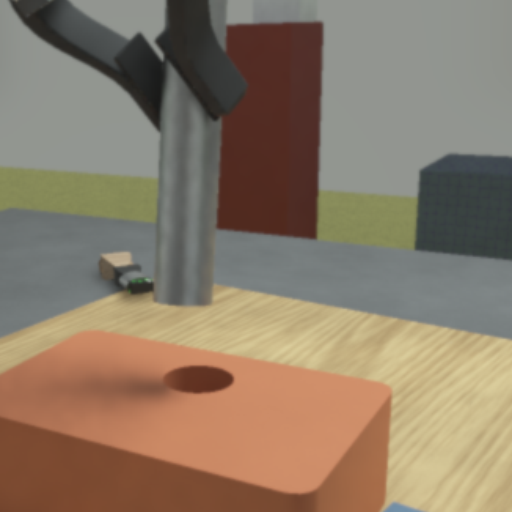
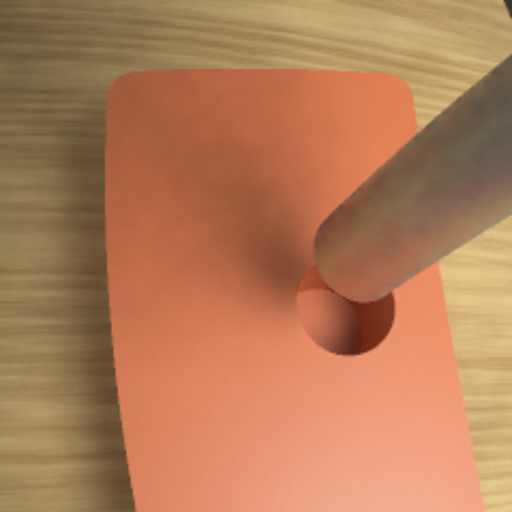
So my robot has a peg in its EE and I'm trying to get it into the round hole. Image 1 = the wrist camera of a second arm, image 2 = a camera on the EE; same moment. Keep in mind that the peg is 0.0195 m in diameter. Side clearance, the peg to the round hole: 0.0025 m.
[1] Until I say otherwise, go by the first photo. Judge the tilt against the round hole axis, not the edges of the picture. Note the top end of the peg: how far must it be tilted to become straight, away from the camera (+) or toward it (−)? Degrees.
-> -10.0°
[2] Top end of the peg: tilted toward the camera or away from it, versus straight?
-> Away
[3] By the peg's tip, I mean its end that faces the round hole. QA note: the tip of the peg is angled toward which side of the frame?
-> Left
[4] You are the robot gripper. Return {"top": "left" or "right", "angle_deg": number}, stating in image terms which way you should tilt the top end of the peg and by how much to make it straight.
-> {"top": "left", "angle_deg": 3.4}
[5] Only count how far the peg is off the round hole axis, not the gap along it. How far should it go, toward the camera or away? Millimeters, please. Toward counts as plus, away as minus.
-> -3.6 mm
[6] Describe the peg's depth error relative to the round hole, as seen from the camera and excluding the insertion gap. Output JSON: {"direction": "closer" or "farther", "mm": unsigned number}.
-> {"direction": "closer", "mm": 3.6}
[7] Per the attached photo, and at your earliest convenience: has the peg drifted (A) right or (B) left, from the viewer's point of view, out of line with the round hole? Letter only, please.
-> B
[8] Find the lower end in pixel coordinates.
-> (182, 302)
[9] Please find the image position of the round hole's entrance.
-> (198, 378)
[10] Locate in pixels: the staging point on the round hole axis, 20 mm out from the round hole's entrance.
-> (197, 323)
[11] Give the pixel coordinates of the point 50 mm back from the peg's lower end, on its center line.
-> (189, 147)
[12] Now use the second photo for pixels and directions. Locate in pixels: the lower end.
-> (358, 255)
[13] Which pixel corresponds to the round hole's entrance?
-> (346, 304)
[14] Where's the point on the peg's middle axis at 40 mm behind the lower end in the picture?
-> (477, 163)
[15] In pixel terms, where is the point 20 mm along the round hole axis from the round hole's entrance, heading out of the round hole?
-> (372, 278)
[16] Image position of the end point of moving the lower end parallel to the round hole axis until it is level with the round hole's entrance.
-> (323, 296)
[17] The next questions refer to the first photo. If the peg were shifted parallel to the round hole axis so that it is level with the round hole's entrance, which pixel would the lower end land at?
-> (184, 383)
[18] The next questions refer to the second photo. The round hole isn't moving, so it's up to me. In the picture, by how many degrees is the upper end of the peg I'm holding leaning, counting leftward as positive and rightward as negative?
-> -9.7°
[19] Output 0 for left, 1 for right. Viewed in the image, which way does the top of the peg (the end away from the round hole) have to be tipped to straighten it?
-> 0
